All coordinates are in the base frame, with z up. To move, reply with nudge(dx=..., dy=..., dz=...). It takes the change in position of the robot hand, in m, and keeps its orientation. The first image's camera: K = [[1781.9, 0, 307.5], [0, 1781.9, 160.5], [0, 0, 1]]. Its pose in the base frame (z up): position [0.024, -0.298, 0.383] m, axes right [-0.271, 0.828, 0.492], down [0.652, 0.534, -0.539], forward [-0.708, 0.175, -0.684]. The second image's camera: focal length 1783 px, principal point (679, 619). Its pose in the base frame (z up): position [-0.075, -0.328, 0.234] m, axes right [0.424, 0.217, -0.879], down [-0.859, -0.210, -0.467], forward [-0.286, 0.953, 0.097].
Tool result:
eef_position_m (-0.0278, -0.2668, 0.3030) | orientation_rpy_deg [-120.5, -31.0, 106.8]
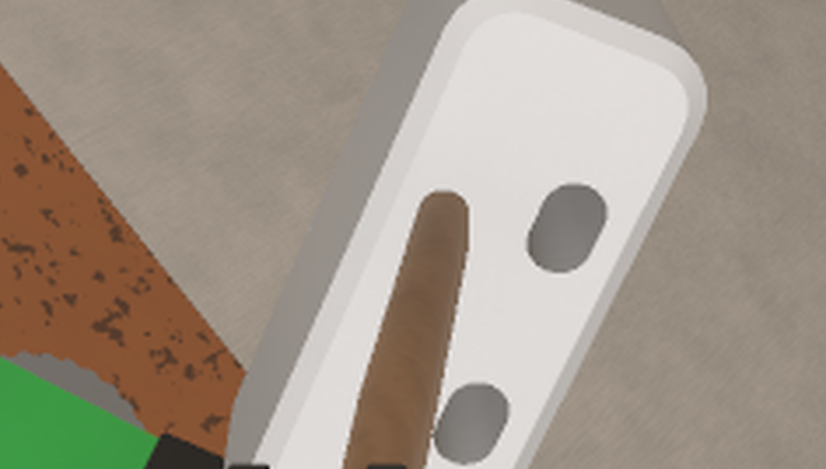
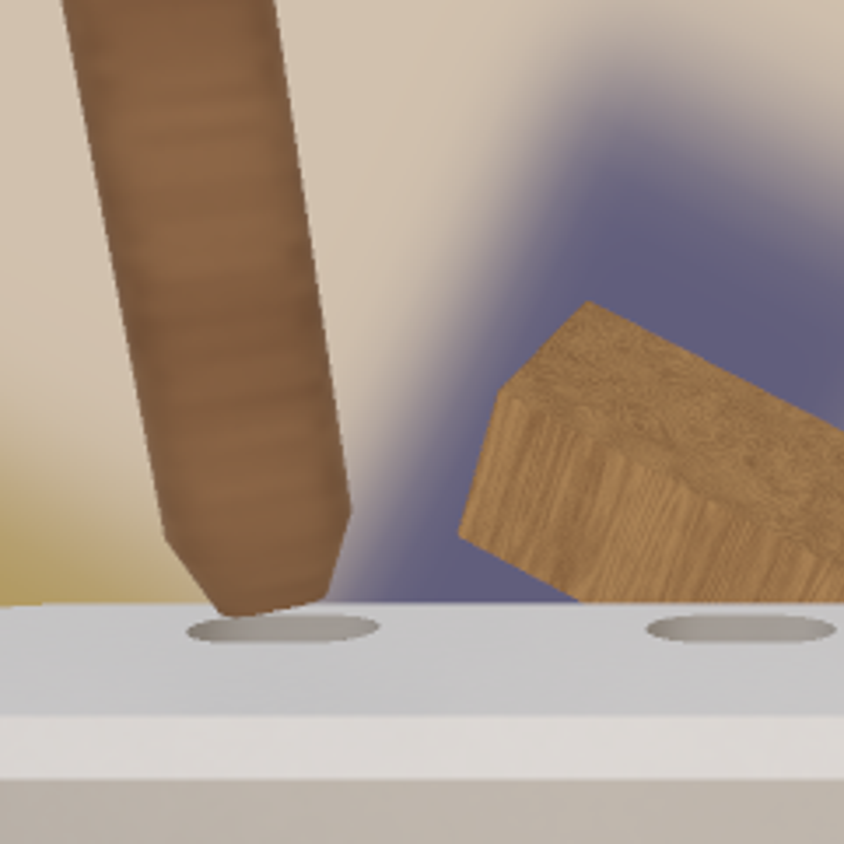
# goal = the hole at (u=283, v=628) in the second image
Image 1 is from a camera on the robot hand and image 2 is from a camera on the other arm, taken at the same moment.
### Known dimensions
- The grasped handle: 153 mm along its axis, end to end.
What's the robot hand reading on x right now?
-0.0278

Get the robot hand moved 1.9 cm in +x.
nudge(dx=0.0190, dy=0.0000, dz=0.0000)

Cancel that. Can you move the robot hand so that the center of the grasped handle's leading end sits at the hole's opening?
nudge(dx=-0.0062, dy=0.0123, dz=0.0029)
